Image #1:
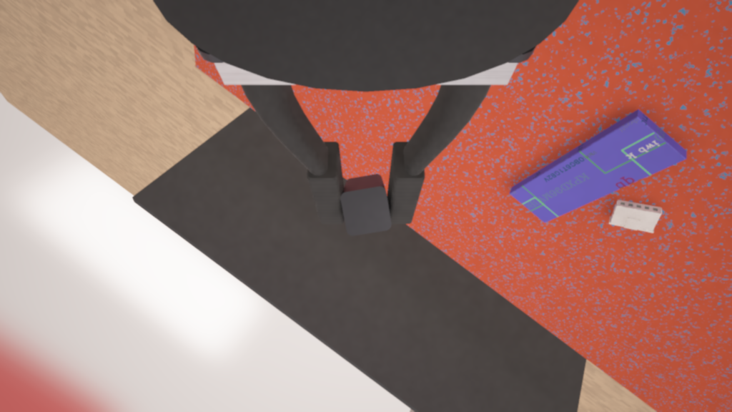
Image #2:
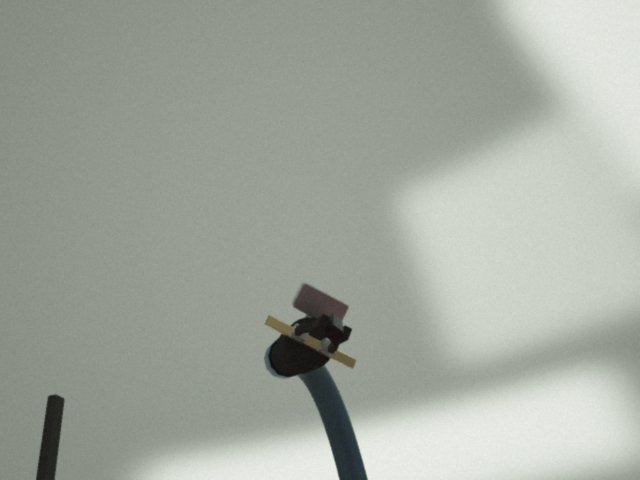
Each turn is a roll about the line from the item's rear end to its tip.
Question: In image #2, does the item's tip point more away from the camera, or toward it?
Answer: Toward
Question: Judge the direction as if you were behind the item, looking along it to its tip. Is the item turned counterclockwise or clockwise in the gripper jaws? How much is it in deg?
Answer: 10 deg counterclockwise
